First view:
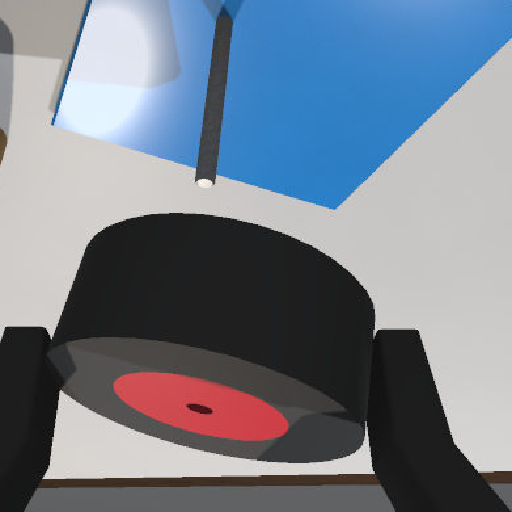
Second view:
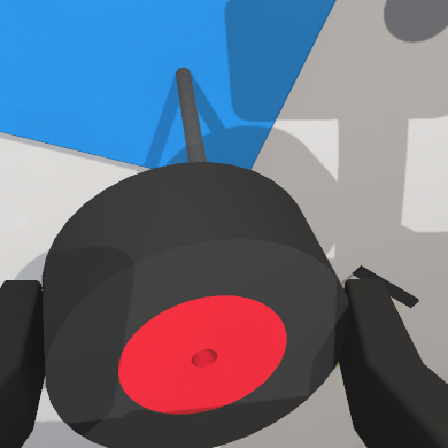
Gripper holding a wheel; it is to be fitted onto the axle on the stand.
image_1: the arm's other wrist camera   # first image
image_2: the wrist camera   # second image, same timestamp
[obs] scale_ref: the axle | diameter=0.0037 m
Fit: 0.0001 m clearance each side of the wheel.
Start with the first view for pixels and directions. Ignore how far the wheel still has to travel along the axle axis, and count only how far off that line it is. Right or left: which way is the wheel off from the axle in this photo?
It's off to the right.
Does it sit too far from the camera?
No.
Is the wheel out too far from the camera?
No
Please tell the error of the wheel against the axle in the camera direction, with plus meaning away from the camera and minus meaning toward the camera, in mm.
-3 mm
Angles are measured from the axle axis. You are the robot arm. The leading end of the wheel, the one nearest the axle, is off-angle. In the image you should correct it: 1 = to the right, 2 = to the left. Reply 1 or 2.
2
